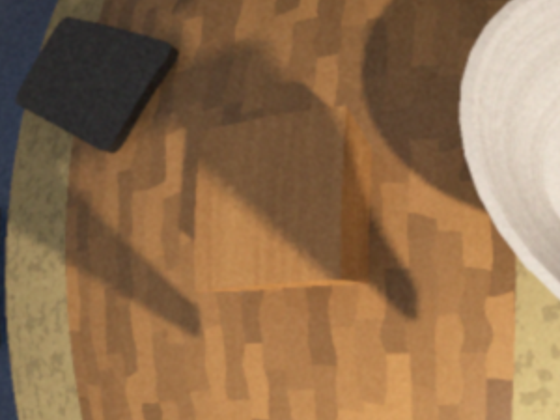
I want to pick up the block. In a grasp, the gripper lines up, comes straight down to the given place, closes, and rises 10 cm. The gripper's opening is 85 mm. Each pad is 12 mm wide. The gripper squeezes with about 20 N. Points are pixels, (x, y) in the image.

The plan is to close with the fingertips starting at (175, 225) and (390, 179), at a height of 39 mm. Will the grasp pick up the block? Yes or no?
Yes
